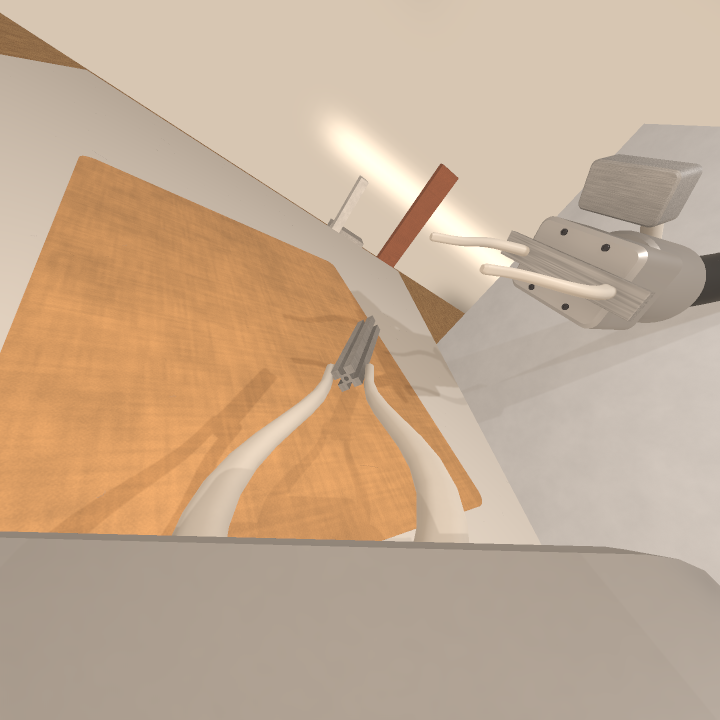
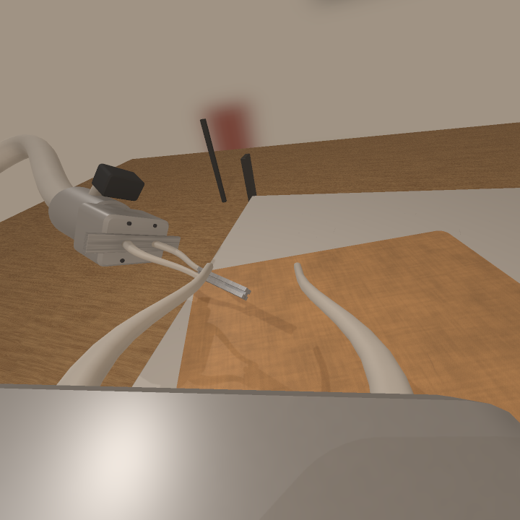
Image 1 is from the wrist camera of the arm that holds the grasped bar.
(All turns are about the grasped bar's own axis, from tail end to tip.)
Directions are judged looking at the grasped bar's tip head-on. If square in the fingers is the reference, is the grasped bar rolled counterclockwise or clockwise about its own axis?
Clockwise
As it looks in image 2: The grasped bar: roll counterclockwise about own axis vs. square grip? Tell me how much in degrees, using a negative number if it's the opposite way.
-27
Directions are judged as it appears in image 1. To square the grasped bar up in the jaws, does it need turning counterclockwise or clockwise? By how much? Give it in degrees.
Clockwise, 27°
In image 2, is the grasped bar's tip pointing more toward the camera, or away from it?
Toward
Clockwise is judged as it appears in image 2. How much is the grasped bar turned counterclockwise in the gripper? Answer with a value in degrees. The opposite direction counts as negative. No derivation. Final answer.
-27
